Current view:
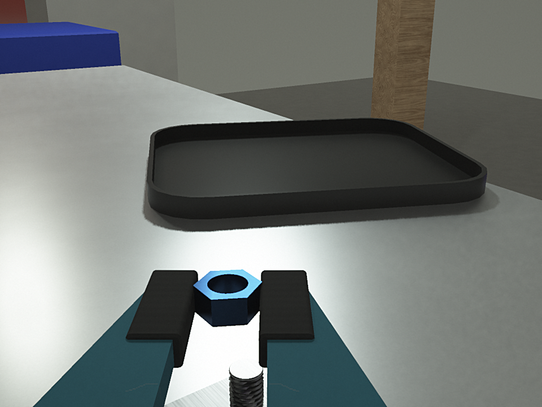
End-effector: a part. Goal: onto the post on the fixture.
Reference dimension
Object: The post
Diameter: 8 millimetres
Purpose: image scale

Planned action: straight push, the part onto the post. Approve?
Not yet. Move the part 3.5 mm to the right and 3.7 mm nearer to the camera. Then guide it straight on.

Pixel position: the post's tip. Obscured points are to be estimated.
(246, 368)

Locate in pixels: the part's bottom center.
(228, 311)

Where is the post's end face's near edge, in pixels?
(246, 379)

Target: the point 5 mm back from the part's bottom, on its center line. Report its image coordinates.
(228, 290)

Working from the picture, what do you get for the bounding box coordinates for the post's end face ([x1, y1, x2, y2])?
[228, 357, 263, 379]

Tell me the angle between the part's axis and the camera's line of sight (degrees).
59.0°

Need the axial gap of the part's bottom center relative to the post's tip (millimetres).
12.4 mm

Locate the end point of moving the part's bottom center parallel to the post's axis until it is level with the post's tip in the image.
(230, 358)

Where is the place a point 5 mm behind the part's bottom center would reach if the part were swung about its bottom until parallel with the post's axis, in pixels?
(228, 290)

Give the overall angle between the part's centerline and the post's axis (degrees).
0.0°
